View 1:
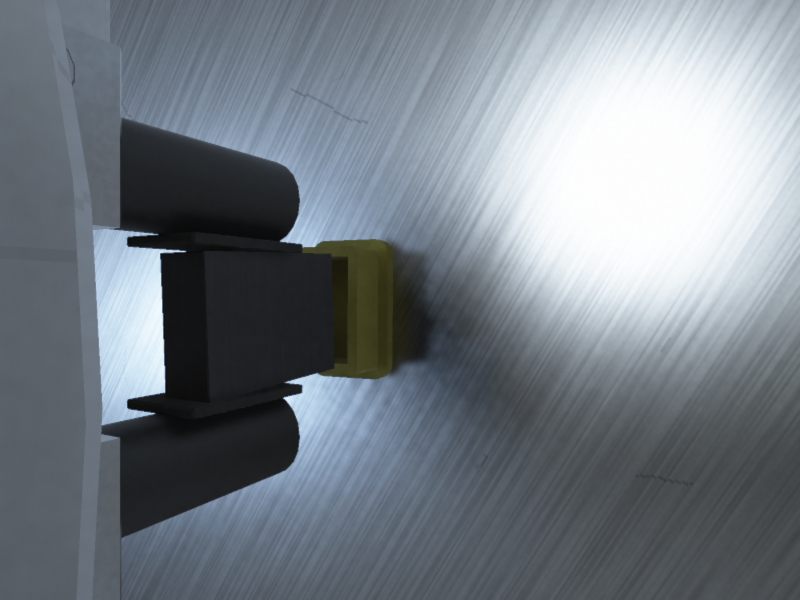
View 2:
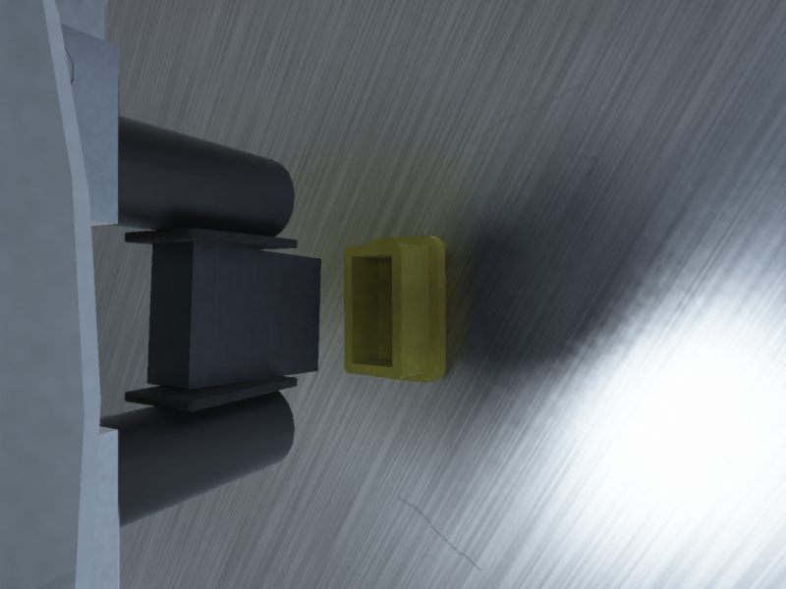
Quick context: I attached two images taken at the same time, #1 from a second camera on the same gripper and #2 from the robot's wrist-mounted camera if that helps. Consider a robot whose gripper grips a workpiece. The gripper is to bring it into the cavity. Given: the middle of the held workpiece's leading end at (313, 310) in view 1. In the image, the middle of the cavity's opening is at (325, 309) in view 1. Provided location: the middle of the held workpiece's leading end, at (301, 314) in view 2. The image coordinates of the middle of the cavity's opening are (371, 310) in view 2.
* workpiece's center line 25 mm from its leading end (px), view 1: (190, 325)
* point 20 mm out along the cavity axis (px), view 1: (259, 312)
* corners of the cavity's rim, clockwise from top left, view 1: (305, 257), (347, 256), (347, 364), (304, 361)
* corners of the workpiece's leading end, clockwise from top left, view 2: (285, 259), (321, 258), (318, 371), (282, 367)
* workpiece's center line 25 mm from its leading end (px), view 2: (175, 313)
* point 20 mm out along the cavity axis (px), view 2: (289, 316)
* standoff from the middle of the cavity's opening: 12.4 mm
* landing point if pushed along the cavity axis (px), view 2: (350, 310)
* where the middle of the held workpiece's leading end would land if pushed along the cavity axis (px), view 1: (349, 309)

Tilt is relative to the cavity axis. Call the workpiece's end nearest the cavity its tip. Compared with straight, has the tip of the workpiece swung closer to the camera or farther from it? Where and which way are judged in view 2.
farther

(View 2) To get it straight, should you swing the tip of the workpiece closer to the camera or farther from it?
closer

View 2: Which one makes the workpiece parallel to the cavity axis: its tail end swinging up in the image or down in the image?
down

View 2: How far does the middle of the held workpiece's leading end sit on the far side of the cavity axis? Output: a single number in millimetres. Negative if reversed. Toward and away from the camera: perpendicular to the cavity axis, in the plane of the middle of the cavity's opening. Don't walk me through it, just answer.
5.0

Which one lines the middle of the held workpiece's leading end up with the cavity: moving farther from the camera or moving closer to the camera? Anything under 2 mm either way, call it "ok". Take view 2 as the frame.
closer

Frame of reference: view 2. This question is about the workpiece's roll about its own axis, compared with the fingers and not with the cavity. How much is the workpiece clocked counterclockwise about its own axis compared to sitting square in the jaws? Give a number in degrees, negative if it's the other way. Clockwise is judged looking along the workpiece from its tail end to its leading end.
0
